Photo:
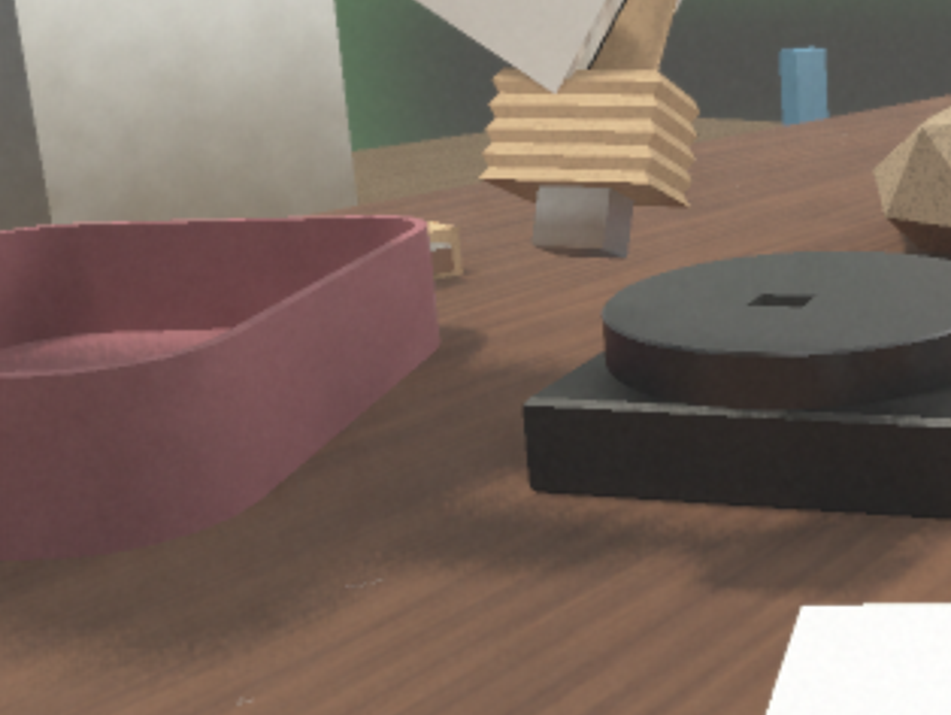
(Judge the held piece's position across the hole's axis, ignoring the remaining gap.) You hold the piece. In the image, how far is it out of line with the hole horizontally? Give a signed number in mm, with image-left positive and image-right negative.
+29 mm

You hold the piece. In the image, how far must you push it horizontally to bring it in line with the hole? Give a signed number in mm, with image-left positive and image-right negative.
-29 mm

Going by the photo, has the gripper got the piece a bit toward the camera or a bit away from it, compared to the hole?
A bit toward the camera, 52 mm.

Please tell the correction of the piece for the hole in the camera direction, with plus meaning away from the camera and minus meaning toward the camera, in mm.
+52 mm

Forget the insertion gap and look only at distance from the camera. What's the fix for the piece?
Move it away from the camera.

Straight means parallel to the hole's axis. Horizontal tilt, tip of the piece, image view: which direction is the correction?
Right

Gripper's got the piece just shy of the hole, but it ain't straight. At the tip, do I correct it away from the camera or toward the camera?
Away
